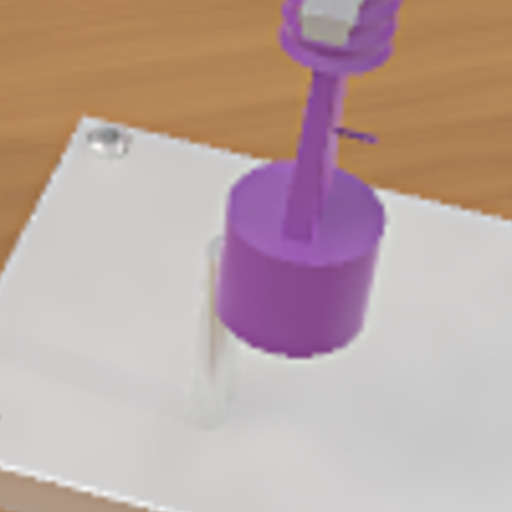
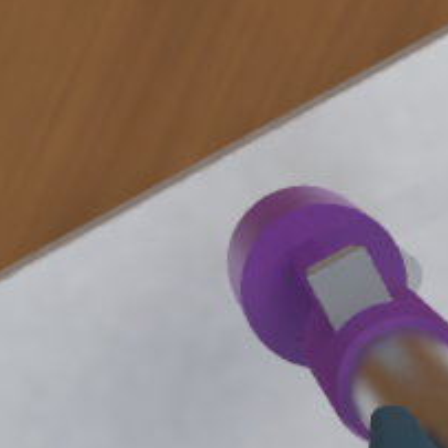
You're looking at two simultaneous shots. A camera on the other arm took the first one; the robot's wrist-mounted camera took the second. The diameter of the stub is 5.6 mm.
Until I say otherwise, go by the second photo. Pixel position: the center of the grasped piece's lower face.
(302, 261)
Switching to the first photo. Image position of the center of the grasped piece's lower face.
(290, 305)
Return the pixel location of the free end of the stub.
(230, 250)
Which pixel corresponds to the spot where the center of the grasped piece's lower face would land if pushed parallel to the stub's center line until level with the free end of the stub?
(289, 307)
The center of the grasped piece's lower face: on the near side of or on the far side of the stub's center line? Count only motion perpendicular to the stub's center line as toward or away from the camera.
Near side
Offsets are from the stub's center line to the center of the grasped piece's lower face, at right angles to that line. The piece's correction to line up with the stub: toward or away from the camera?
Away
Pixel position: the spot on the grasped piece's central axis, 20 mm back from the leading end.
(313, 167)
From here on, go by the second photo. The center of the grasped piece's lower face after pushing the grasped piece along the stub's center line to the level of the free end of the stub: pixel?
(302, 260)
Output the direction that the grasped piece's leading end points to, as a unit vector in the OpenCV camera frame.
[-0.01, -0.10, 0.99]
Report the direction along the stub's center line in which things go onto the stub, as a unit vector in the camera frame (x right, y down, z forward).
[-0.01, -0.10, 0.99]
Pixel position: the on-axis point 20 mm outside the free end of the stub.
(443, 316)
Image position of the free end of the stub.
(398, 276)
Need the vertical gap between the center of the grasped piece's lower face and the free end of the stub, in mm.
0 mm
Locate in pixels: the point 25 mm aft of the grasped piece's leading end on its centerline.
(344, 311)
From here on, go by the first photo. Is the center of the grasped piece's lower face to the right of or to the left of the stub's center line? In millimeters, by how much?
Right, 8 mm
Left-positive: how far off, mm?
-8 mm
